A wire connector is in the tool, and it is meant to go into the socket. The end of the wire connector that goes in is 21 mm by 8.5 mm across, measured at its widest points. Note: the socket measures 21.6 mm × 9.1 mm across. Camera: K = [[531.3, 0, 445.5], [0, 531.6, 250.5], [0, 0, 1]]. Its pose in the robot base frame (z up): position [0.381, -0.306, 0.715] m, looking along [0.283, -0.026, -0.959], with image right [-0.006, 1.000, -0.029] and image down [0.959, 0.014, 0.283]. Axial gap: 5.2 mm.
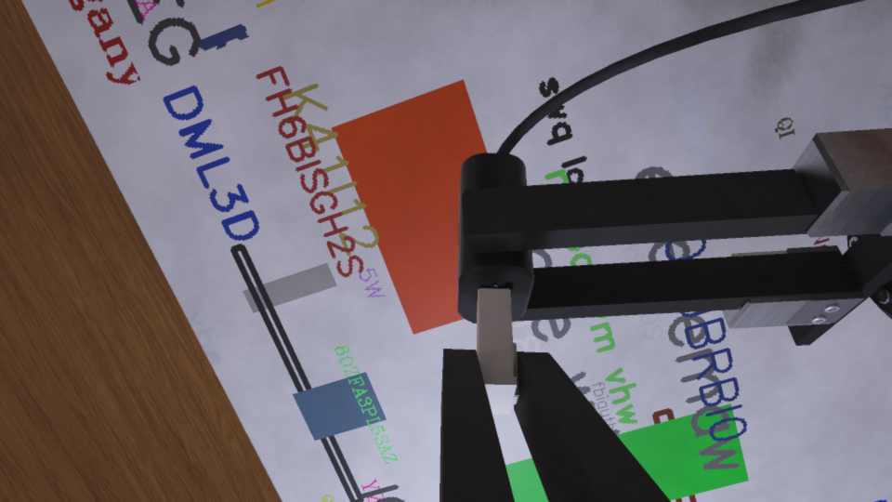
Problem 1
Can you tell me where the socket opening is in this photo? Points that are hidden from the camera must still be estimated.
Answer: [494, 300]
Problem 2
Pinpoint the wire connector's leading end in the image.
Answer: [492, 306]
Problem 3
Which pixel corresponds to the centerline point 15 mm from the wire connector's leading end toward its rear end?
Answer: [493, 358]
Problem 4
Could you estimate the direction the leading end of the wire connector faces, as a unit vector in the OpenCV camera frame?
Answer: [0.03, -0.83, 0.56]
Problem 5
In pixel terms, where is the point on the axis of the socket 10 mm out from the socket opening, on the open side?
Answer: [495, 332]
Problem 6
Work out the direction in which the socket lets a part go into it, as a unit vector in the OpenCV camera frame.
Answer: [0.03, -0.83, 0.56]
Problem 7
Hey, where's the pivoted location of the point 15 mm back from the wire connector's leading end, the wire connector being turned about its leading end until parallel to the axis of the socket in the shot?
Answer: [493, 358]
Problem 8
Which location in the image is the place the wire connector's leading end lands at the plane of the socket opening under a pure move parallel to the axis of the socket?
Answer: [492, 290]
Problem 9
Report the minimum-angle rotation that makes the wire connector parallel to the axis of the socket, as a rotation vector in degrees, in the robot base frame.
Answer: [0, 0, 0]
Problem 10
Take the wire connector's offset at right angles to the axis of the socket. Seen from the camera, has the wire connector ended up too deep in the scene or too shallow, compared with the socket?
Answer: Too shallow
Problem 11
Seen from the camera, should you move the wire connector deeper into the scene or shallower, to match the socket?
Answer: Deeper
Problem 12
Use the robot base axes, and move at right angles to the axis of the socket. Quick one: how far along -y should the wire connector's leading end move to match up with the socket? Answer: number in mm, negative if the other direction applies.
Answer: -1.0
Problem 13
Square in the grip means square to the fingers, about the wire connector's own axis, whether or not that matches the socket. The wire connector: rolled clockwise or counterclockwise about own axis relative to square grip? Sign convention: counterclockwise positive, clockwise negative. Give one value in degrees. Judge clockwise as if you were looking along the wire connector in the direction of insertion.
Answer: 3
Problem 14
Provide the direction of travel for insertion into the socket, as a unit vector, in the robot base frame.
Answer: [-0.64, 0.00, -0.77]
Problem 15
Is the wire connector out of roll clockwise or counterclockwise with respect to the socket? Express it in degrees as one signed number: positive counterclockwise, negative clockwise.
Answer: 2
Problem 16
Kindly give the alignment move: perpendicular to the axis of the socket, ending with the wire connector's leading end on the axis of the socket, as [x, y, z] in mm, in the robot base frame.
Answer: [4.6, 1.0, -3.8]
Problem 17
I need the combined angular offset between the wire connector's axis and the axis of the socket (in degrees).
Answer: 0
